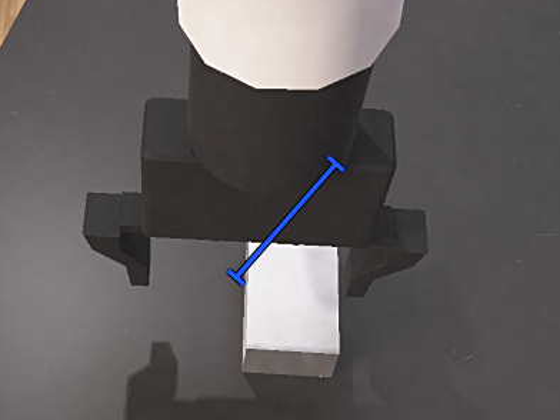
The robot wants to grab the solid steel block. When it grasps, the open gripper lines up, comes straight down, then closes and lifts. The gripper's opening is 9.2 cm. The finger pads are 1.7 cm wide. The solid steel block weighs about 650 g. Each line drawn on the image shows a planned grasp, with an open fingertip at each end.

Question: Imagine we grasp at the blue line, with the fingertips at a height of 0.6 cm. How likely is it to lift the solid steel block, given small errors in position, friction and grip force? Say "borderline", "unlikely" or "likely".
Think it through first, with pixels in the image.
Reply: Open fingertips: [236, 277] and [335, 163]
Way in: a finger hits the solid steel block at [251, 266].
Answer: unlikely
